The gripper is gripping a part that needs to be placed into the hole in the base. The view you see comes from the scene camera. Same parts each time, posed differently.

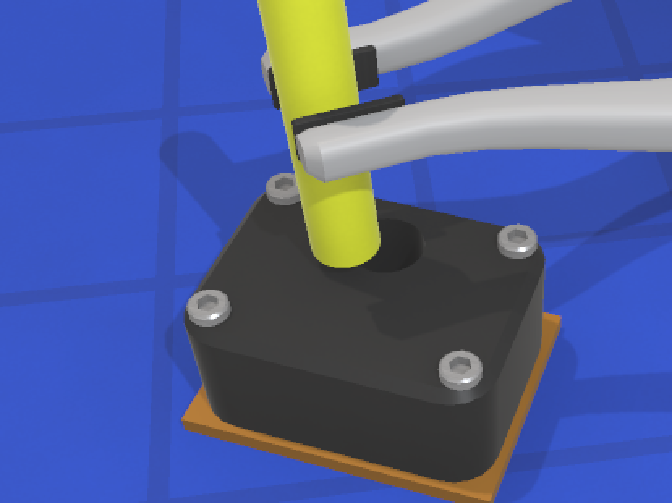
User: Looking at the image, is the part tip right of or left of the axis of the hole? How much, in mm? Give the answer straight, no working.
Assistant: left, 6.7 mm
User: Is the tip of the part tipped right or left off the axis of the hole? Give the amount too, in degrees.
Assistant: right, 2 deg
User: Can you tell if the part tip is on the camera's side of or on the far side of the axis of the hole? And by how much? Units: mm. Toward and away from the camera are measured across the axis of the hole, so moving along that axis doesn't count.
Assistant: camera's side, 2.1 mm

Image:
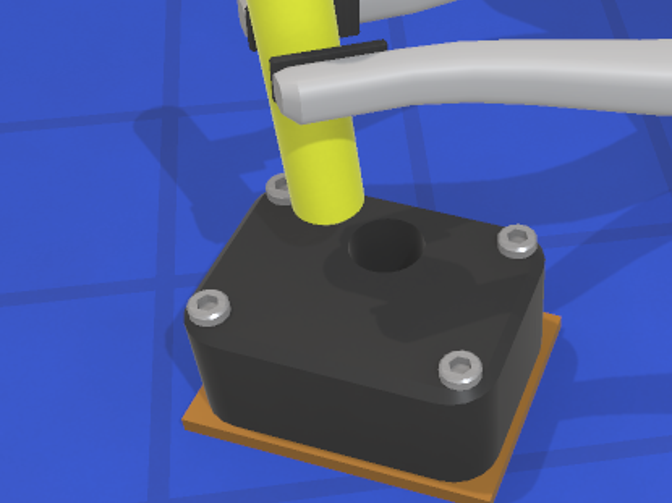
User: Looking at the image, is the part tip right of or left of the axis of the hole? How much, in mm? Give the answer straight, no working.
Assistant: left, 8.5 mm
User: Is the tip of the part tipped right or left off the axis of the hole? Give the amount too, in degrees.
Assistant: right, 2 deg
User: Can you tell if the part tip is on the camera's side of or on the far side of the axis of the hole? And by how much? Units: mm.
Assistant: camera's side, 2.5 mm

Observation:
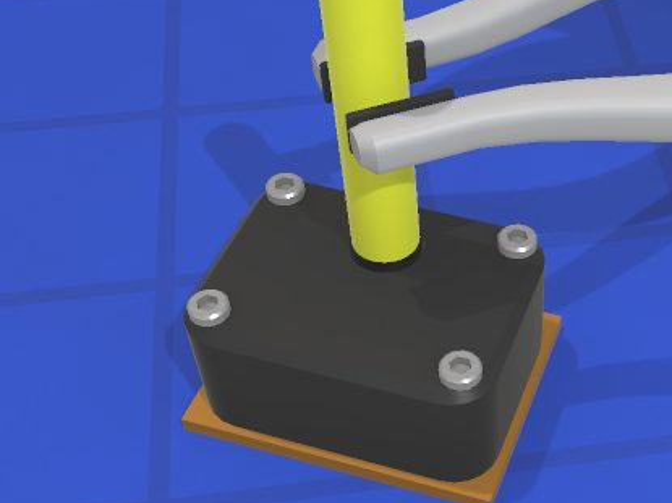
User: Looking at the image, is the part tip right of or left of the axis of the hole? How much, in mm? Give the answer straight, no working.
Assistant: 0.0 mm
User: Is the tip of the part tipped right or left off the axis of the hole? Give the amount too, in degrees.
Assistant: 0 deg
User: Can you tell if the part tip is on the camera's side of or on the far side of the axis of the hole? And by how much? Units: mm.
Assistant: 0.0 mm

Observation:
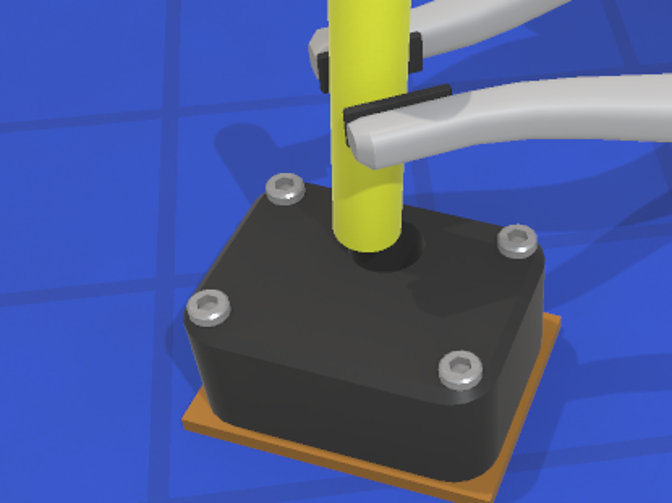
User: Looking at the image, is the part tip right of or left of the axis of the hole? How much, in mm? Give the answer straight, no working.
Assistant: left, 3.1 mm
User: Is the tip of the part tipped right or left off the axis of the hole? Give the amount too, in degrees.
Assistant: left, 5 deg
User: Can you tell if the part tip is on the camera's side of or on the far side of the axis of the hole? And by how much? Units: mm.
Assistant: far side, 2.8 mm

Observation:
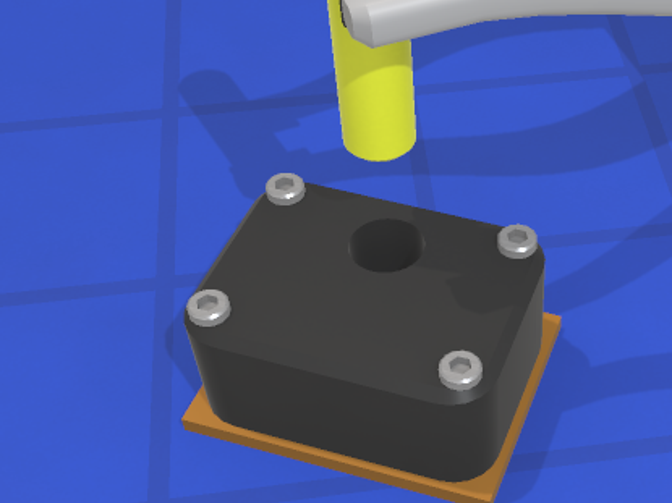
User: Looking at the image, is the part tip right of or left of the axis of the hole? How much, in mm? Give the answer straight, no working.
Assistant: right, 0.6 mm
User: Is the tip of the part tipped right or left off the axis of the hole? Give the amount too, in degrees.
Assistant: left, 1 deg
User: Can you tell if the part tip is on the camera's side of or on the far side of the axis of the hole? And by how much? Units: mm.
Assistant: far side, 2.5 mm

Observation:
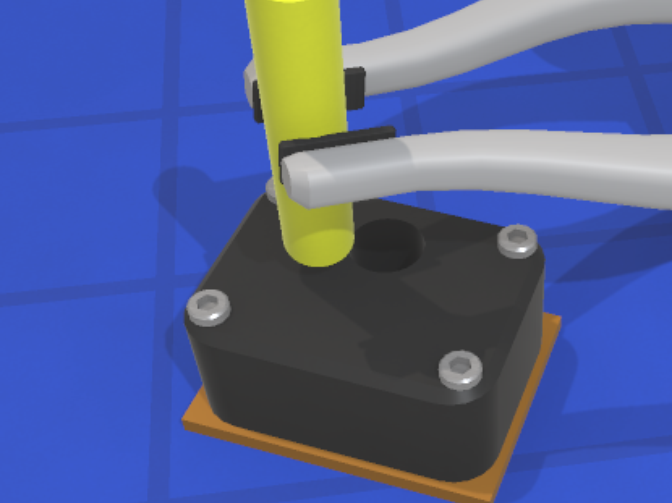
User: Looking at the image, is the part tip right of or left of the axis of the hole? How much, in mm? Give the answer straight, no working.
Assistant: left, 11.1 mm
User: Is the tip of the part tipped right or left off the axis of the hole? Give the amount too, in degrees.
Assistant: left, 2 deg
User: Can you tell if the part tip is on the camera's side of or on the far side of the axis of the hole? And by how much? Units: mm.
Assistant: camera's side, 3.0 mm

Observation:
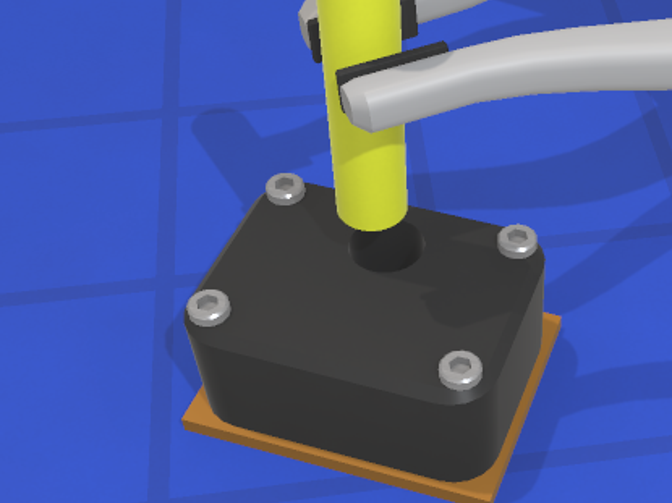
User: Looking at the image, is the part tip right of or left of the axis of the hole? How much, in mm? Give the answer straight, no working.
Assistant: left, 1.8 mm
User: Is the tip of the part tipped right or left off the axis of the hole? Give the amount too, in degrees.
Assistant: left, 2 deg
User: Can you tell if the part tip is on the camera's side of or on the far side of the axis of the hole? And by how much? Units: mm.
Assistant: camera's side, 0.5 mm

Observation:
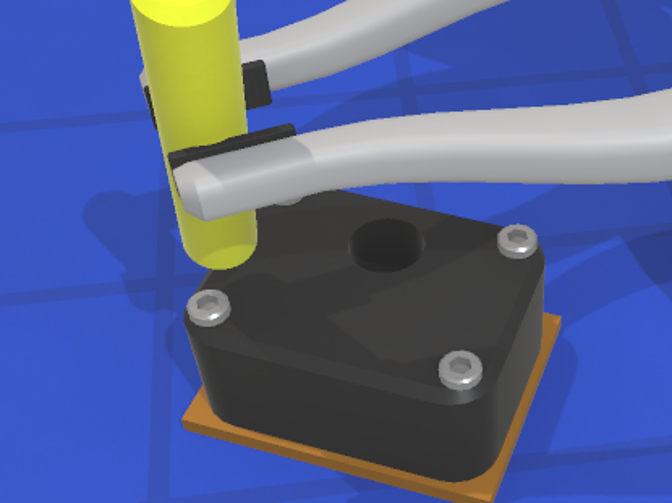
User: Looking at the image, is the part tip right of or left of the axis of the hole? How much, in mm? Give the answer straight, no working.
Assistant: left, 26.5 mm
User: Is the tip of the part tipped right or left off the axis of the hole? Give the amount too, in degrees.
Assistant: left, 4 deg
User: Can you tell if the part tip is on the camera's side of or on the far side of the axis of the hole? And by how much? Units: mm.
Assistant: camera's side, 4.9 mm
